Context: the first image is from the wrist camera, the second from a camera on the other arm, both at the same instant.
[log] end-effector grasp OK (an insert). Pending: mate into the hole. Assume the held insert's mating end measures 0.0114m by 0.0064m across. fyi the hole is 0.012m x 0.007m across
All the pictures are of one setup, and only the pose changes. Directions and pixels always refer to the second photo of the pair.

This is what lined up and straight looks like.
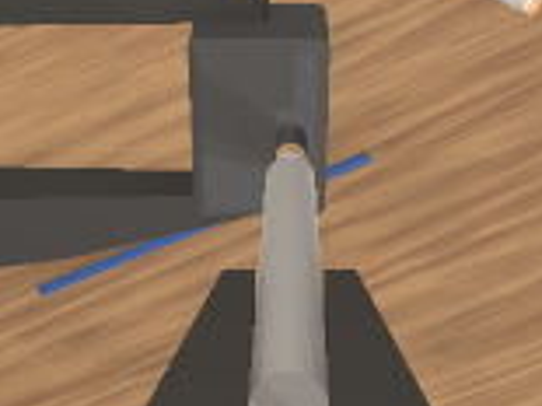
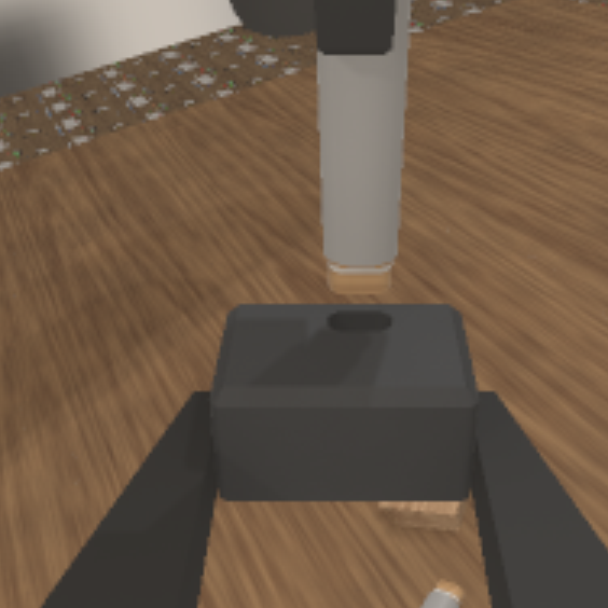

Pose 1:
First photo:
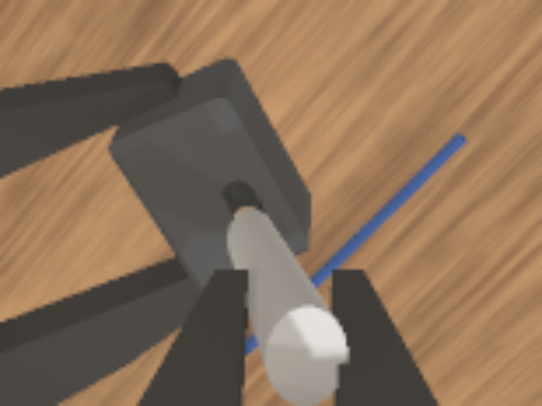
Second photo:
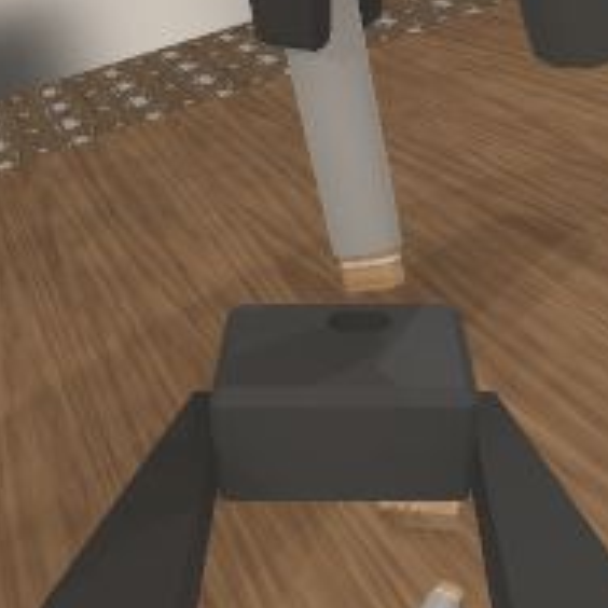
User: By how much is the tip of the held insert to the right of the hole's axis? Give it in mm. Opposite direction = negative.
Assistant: 3

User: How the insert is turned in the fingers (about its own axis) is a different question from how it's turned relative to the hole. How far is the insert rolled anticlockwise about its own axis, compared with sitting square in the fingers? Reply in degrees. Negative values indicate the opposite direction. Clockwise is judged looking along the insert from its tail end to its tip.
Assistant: 1.3

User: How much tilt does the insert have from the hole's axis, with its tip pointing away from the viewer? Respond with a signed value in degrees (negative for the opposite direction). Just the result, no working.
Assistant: -18.8

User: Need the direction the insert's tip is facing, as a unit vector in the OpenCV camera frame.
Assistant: [0.21, 0.96, 0.17]

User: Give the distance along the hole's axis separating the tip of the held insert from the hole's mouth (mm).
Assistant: 7 mm

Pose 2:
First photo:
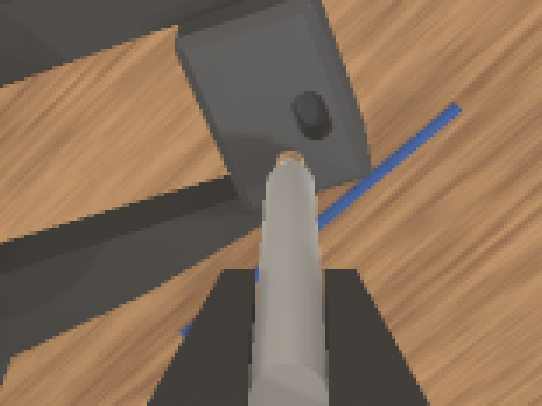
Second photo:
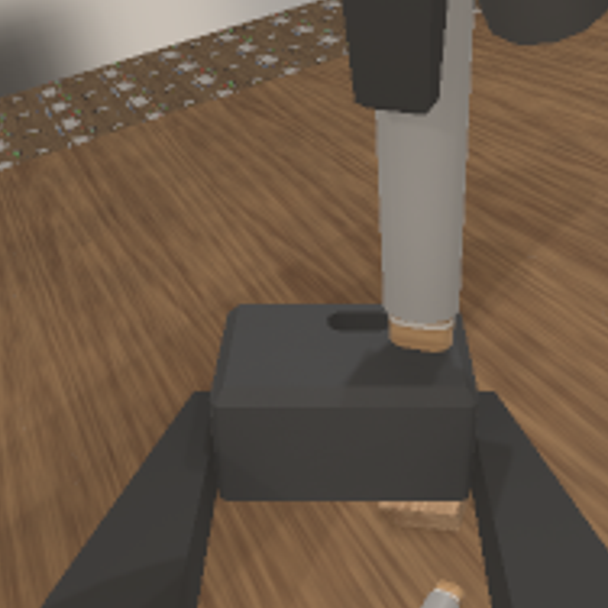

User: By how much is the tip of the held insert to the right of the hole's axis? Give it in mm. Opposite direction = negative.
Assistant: 11

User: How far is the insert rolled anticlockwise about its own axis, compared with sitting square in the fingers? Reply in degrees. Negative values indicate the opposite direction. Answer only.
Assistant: 0.0

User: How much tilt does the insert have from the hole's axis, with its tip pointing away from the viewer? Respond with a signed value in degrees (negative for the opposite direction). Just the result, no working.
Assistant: 0.2

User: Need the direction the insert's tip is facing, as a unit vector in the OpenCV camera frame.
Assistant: [0.04, 0.87, 0.48]

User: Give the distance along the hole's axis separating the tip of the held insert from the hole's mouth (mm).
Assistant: 2 mm
